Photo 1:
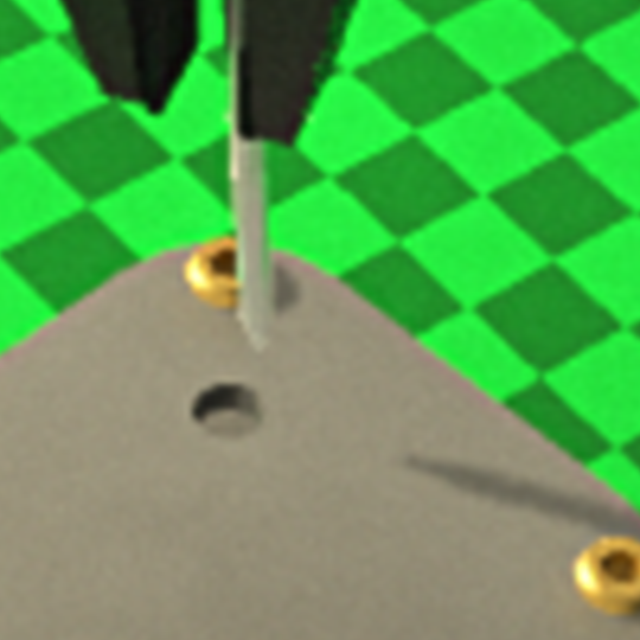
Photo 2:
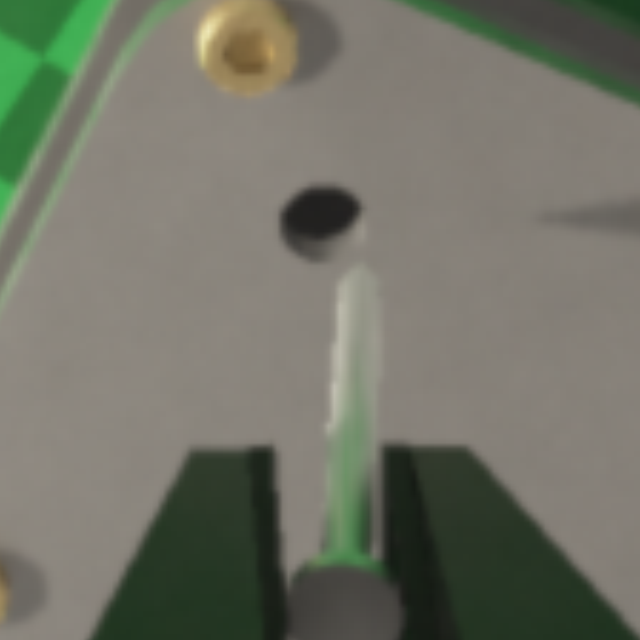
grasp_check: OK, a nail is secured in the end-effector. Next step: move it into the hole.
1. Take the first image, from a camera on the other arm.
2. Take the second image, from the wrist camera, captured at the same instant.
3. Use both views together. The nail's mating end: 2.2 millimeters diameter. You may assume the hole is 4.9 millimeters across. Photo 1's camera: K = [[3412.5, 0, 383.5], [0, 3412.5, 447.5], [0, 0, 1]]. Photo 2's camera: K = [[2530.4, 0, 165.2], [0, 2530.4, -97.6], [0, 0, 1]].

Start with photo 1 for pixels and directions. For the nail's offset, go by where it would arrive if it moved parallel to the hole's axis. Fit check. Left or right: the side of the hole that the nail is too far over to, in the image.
Right
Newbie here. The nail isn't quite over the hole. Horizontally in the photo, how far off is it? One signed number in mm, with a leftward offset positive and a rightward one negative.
-2 mm
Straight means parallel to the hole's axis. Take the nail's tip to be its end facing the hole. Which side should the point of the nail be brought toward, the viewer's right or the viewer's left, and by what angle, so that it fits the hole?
The viewer's left, 4°
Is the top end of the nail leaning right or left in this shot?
Left.
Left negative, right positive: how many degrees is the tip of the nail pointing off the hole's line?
4°
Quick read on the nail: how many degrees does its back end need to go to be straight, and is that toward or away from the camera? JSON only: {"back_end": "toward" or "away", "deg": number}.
{"back_end": "toward", "deg": 6}
